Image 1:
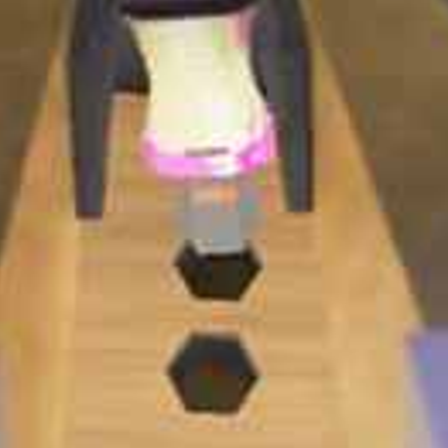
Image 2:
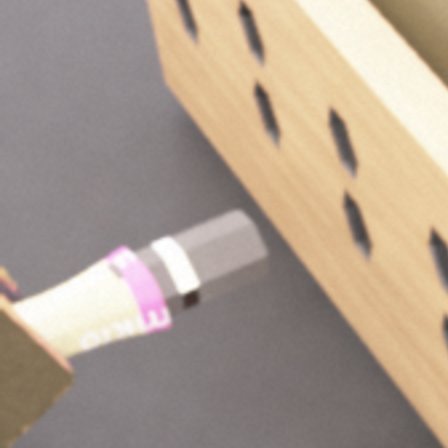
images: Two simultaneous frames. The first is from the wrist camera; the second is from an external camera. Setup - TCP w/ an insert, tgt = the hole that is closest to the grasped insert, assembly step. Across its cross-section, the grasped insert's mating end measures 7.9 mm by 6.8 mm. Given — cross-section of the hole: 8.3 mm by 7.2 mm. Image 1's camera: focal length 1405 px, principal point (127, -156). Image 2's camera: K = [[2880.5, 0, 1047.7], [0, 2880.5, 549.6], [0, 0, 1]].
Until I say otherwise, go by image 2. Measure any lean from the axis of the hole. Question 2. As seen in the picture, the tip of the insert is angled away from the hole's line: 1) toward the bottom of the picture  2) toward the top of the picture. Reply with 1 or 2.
2
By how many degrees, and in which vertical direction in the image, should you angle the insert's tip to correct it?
6° down
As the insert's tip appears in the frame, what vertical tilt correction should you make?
Tip tilted down
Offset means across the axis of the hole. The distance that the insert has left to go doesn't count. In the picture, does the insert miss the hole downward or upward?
It misses upward in the picture.
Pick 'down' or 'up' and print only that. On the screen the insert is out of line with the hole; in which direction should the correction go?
down
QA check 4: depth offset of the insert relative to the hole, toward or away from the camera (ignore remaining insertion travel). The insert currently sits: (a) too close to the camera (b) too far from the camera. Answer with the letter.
a
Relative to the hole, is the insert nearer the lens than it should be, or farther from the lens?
Nearer
